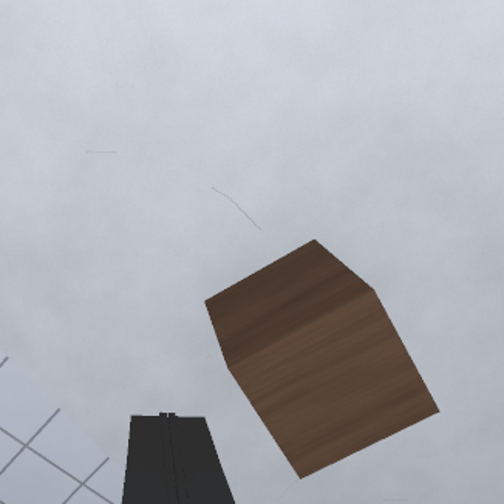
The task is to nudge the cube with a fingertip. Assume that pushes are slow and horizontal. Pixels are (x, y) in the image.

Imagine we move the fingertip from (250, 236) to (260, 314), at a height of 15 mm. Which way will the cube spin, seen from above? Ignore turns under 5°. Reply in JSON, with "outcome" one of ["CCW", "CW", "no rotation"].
{"outcome": "CCW"}

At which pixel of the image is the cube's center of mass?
(307, 349)

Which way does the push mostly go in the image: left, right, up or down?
down
